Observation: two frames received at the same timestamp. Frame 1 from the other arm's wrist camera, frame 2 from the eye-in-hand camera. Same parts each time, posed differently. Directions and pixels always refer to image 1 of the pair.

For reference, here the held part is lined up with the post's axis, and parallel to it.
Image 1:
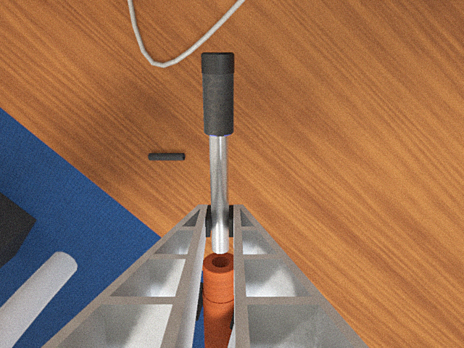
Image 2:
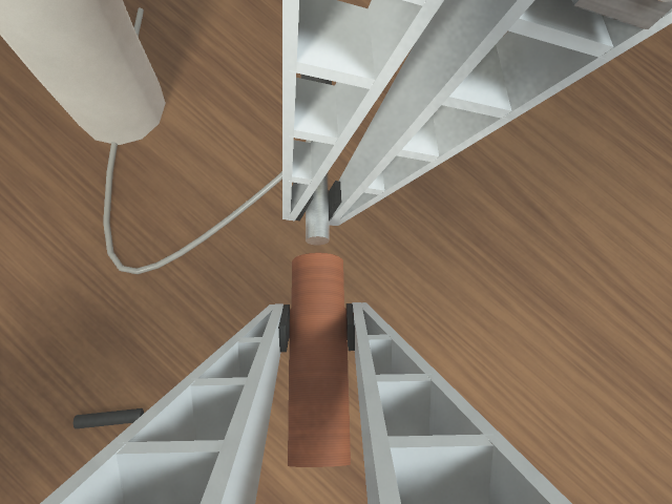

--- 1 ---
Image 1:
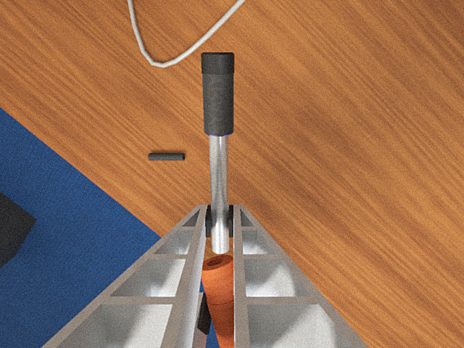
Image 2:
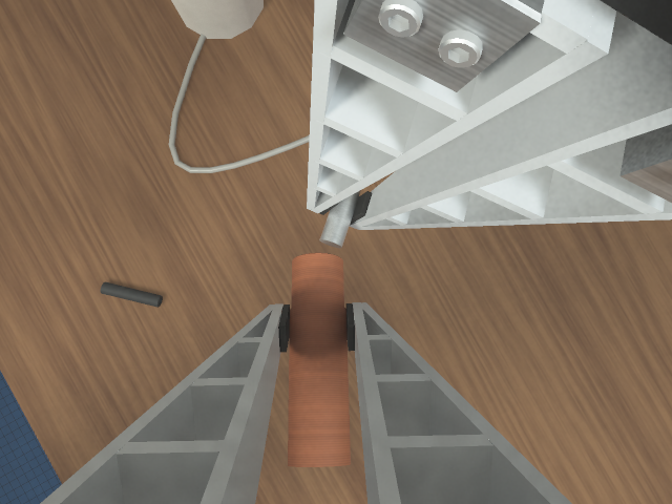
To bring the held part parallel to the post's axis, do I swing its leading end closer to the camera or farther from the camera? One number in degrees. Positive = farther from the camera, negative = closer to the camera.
-16.7

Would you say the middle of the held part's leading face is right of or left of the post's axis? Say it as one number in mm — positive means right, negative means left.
-2.4

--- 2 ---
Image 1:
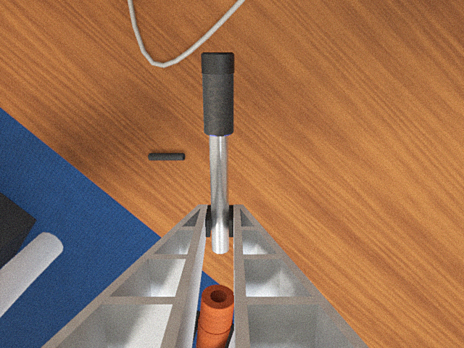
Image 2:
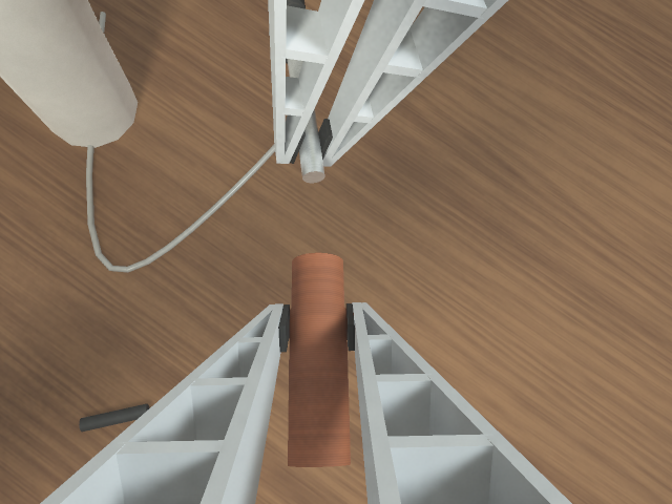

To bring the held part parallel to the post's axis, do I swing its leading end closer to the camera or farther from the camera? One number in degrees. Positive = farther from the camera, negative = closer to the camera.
3.3

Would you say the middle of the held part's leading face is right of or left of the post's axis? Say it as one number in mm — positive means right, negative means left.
-1.3

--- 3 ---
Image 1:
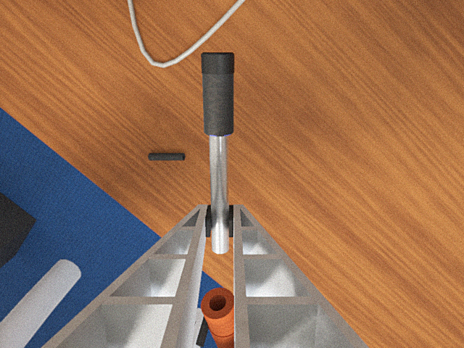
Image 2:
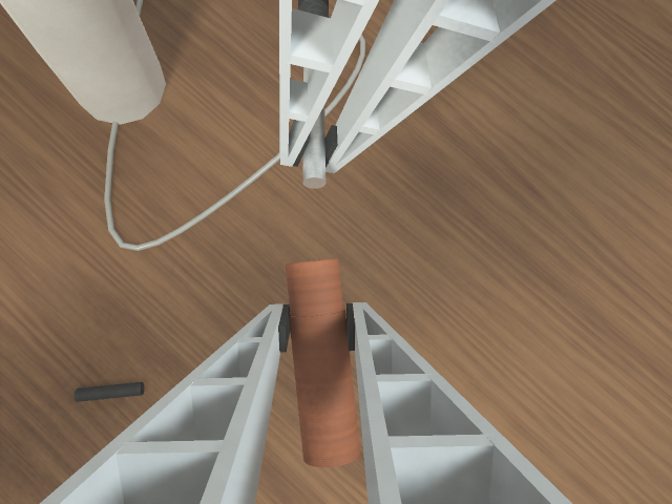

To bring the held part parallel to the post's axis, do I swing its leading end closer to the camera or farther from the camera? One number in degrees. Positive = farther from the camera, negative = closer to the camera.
16.8

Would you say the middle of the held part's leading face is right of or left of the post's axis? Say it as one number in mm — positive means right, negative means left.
-1.8

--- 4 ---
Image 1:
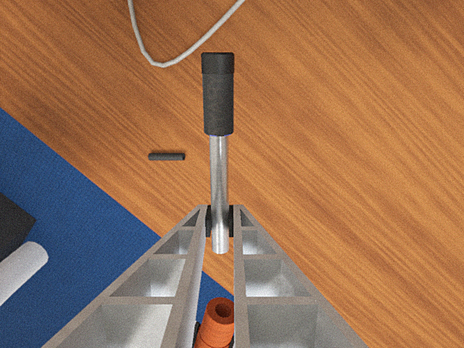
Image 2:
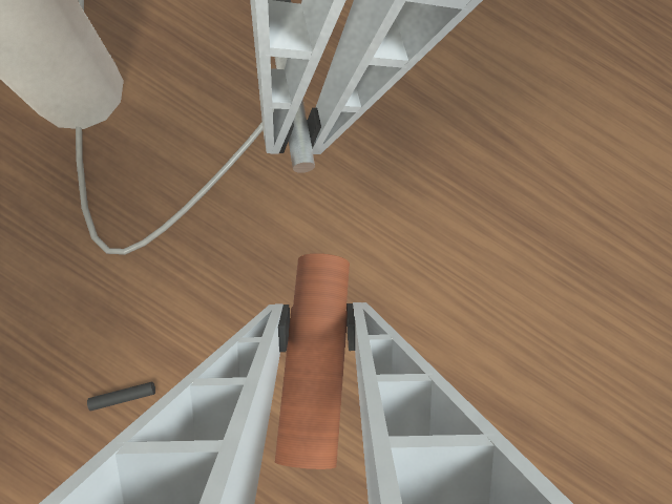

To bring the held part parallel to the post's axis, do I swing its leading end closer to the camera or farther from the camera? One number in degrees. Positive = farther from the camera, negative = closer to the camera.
5.5

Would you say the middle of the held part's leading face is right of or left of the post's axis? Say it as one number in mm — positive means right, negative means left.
0.9

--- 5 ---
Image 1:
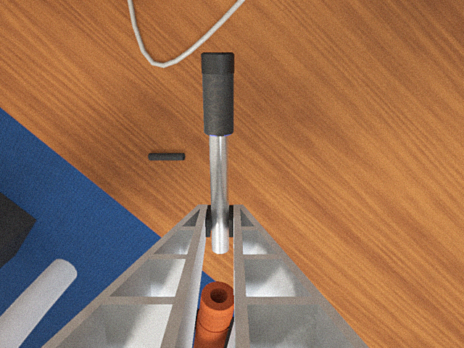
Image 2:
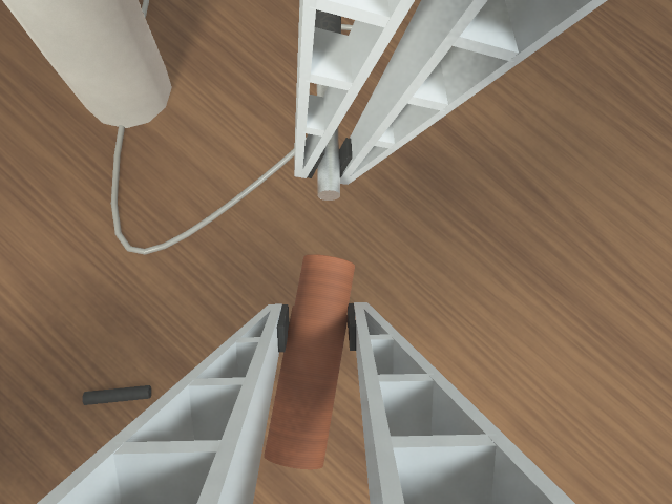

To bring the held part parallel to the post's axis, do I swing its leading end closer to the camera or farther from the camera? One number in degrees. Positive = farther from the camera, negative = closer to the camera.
12.1

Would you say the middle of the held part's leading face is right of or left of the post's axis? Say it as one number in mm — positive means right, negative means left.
-1.1
